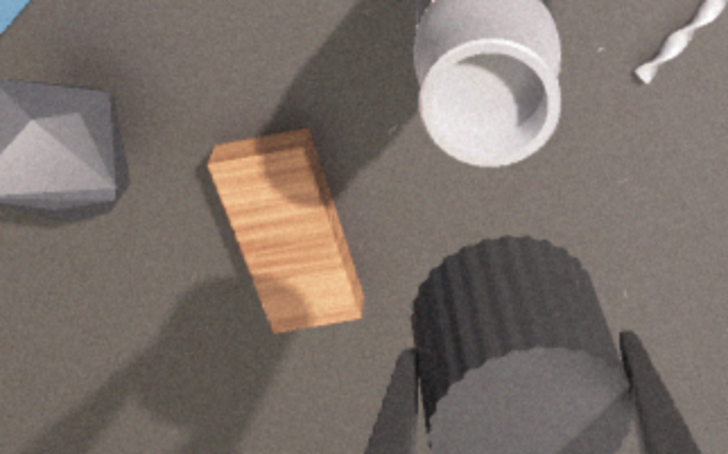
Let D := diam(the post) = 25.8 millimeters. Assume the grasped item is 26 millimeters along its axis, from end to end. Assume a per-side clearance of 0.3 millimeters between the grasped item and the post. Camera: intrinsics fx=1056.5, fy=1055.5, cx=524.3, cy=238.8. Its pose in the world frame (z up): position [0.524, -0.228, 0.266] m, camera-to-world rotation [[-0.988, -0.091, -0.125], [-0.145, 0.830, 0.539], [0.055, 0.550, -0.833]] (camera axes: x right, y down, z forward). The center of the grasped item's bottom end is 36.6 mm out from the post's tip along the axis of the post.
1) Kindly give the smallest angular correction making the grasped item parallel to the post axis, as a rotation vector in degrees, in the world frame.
[2, 7, 0]

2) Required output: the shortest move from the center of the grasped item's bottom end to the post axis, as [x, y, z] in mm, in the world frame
[3.5, -18.4, 0.0]

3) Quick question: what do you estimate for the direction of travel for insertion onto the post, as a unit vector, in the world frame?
[0.00, 0.00, -1.00]

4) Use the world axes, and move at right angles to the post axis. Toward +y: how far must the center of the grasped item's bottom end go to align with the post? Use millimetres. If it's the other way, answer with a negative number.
-18.4

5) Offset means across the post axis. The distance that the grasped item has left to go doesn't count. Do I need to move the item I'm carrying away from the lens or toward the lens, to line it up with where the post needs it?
I need to move it toward the lens.

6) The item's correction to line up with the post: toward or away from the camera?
Toward

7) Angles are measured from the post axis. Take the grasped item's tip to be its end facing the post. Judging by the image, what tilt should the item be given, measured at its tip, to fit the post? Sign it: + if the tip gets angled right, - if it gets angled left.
7°

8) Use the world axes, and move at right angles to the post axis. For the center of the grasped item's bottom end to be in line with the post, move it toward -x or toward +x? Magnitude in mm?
+x, 3.5 mm

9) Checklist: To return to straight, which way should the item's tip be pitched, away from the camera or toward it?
The tip should be pitched 3° away from the camera.

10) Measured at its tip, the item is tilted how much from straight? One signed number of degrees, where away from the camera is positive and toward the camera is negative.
-3°
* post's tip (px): (490, 106)
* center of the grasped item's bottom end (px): (503, 310)
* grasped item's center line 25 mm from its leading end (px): (531, 421)
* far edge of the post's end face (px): (494, 165)
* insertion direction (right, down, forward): [-0.05, -0.55, 0.83]
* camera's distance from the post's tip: 19.3 cm
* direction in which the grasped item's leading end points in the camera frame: [-0.18, -0.58, 0.79]
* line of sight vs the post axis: 26°
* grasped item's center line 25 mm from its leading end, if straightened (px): (510, 416)
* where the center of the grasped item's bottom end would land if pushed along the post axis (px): (496, 194)
